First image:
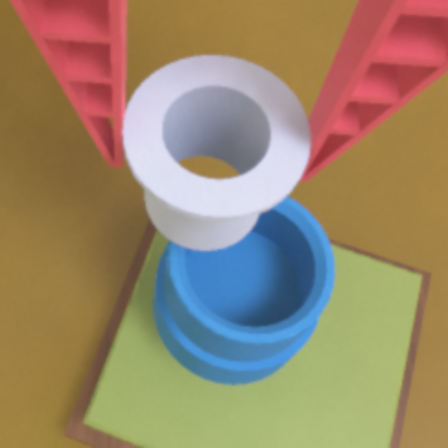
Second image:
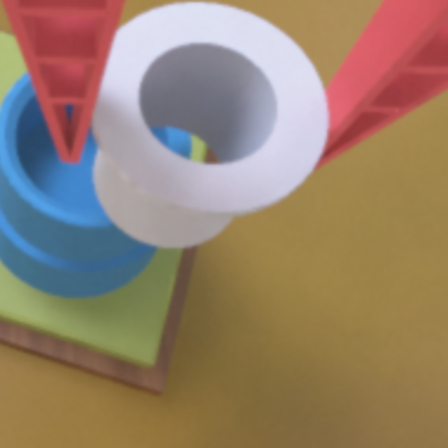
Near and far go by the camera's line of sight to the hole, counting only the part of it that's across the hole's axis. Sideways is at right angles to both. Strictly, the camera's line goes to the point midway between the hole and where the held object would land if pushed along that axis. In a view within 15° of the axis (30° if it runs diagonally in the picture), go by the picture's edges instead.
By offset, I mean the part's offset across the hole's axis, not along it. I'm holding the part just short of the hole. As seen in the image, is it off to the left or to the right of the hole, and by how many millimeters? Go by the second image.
To the right, 15.1 mm

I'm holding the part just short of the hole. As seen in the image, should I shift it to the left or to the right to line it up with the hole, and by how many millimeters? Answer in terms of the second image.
To the left, 15.1 mm

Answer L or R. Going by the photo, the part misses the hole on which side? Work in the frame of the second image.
R

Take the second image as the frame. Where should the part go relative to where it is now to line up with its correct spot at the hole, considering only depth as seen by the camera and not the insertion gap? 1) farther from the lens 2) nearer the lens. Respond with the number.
1

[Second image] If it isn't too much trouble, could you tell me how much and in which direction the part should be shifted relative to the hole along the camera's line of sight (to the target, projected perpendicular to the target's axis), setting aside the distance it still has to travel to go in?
6.7 mm away from the camera
